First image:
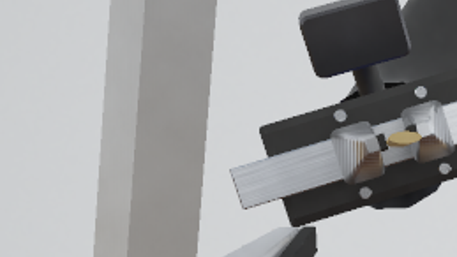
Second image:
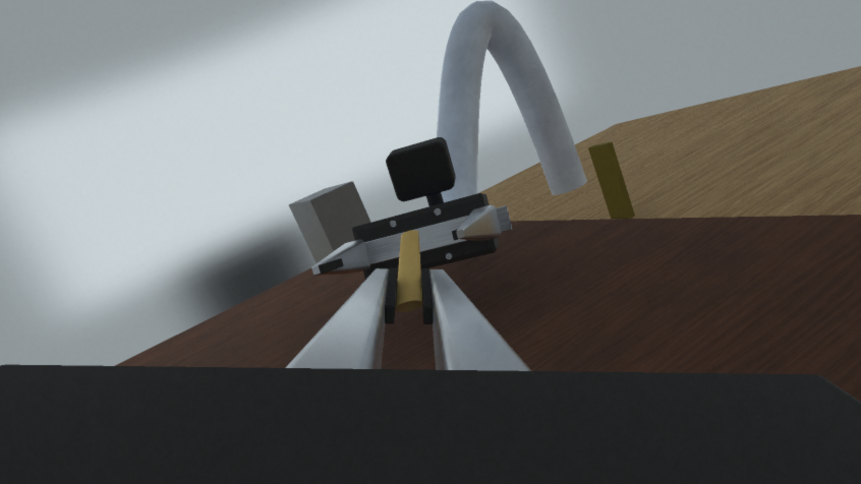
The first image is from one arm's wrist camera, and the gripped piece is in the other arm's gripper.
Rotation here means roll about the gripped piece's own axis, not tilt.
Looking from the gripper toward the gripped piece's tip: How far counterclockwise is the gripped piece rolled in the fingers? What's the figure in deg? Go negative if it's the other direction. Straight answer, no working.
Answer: 14.9
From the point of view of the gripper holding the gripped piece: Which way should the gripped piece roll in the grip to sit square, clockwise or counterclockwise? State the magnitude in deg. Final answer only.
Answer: clockwise, 14.9 degrees
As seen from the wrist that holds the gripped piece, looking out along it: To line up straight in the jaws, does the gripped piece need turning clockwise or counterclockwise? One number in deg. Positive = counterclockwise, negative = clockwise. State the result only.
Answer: -14.9
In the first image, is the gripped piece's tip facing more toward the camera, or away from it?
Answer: toward
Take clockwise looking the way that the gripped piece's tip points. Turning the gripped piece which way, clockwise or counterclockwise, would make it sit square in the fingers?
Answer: clockwise
